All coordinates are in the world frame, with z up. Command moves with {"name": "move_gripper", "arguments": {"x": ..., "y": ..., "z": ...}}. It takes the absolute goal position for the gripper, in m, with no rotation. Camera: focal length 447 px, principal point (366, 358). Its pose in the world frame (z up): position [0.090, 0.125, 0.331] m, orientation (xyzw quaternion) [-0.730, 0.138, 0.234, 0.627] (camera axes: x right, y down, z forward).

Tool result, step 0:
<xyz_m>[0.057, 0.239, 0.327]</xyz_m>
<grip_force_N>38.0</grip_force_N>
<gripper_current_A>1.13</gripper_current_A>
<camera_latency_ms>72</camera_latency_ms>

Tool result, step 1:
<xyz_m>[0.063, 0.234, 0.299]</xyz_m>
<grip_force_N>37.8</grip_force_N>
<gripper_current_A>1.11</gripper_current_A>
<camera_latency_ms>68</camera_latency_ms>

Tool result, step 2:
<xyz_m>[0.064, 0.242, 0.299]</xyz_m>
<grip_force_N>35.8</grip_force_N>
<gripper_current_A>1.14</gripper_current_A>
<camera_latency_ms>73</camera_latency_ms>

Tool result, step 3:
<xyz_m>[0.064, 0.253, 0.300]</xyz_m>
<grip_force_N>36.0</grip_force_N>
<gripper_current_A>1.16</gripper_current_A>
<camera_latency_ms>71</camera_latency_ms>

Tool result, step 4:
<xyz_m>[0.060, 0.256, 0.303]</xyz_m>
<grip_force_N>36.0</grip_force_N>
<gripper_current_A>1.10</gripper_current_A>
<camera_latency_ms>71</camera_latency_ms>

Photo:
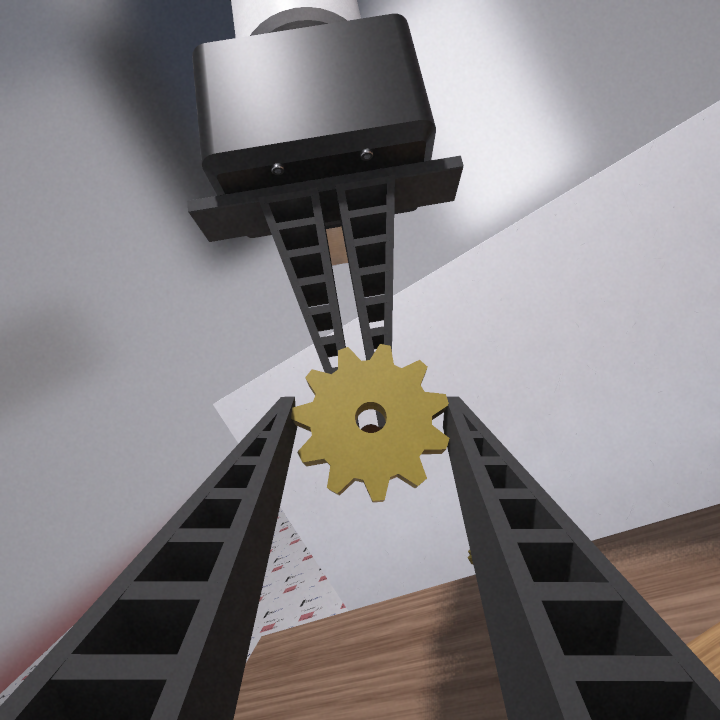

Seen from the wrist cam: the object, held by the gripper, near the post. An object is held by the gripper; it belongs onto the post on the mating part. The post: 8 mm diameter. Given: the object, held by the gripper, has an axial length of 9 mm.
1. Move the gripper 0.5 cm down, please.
{"name": "move_gripper", "arguments": {"x": 0.060, "y": 0.256, "z": 0.298}}
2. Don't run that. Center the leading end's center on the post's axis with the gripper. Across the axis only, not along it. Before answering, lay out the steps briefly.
Now at [0.060, 0.256, 0.303]
Move by [-0.002, -0.001, -0.003]
x: 0.060 - 0.002 = 0.058
y: 0.256 - 0.001 = 0.255
z: 0.303 - 0.003 = 0.300
Final answer: {"name": "move_gripper", "arguments": {"x": 0.058, "y": 0.255, "z": 0.300}}
